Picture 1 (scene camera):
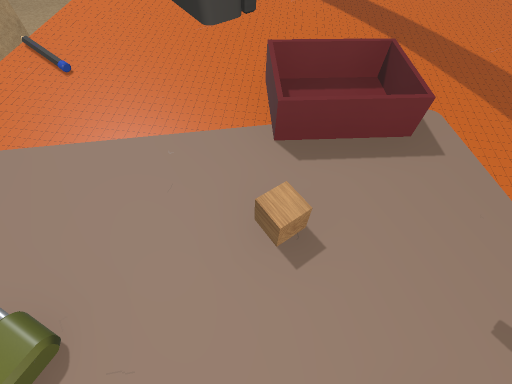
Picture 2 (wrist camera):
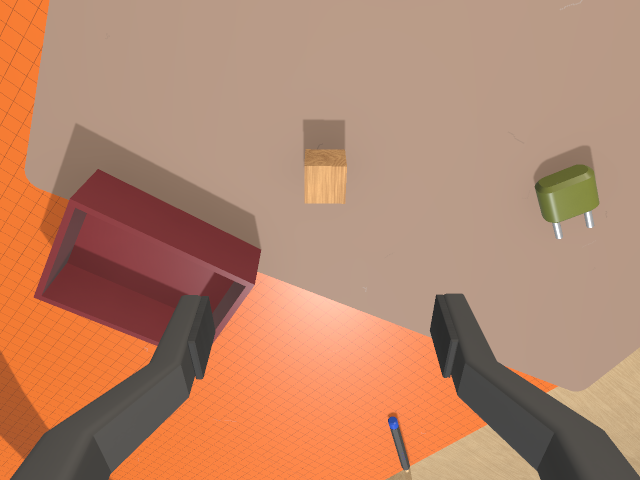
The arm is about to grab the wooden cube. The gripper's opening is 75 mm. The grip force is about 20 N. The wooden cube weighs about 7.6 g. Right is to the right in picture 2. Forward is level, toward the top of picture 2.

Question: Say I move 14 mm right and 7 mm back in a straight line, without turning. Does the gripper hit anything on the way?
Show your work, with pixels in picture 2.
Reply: Path of the gripper's tip: (322, 313) to (360, 328)
Height above the table: 136 mm to 136 mm
Nothing is in the way.
Answer: No.
